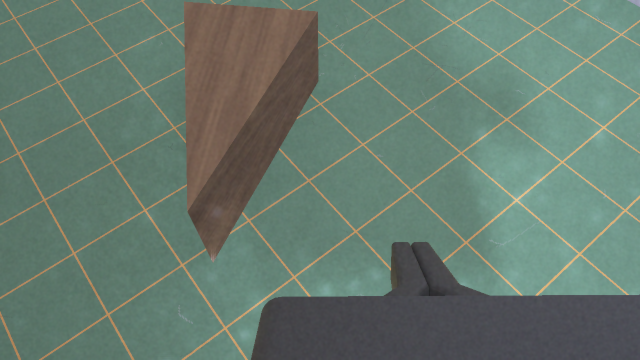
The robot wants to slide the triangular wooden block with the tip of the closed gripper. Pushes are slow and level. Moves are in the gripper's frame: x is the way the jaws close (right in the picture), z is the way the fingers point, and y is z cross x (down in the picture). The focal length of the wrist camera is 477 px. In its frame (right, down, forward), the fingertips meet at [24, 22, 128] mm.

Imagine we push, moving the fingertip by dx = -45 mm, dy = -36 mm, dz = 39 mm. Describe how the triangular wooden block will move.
It slides along with almost no turn.

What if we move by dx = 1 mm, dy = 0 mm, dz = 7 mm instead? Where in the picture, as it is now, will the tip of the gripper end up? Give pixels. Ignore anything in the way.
[408, 252]

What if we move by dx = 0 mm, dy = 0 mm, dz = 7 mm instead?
[405, 251]

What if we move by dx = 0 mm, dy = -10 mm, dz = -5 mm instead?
[415, 233]

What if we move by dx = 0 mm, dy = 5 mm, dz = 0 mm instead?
[409, 277]
